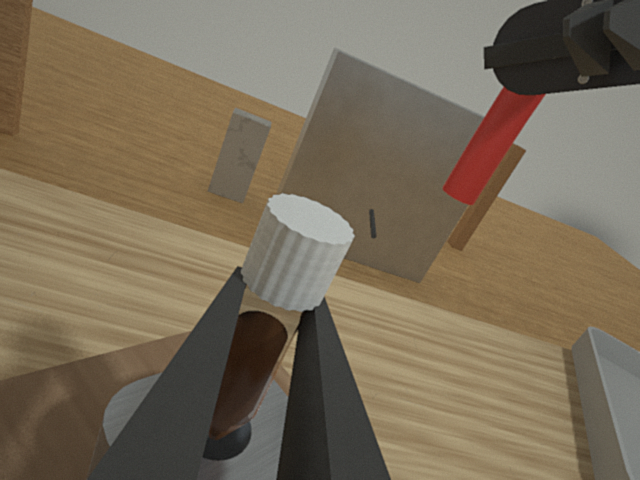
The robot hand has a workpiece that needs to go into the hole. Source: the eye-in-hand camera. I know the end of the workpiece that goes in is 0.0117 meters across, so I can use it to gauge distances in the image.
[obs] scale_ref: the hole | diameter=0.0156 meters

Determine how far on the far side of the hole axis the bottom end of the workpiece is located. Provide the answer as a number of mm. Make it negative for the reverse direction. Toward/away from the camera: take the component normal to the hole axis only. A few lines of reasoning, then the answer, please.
Tip at (215, 433), hole at (216, 426)
Gap along the axis ≈ 0.4 mm
Pushed straight in, it lands at (214, 435)
Its miss has a component of 9.0 px closer to the camera
Scale that way ≈ 4.16 px/mm
Offset = 9.0 / 4.16 = 2.2 mm
Answer: -2.2
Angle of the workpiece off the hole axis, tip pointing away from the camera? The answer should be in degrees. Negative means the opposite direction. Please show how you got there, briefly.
Tip at (215, 433)
50 mm back along its center line: (304, 234)
If it were straight, that would be at (304, 234)
The difference has a component of 0.1 px closer to the camera
At about 2.65 px/mm, that's 0.1 / 2.65 = 0.0 mm
Its back end leans asin(0.0 / 50) = 0° that way
Answer: 0
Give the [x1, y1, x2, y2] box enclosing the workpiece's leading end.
[208, 427, 222, 440]
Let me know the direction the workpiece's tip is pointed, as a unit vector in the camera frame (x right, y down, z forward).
[-0.39, 0.82, 0.42]
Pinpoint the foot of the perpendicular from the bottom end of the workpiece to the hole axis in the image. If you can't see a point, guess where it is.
(217, 424)
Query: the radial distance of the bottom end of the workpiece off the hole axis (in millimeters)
2.2 mm
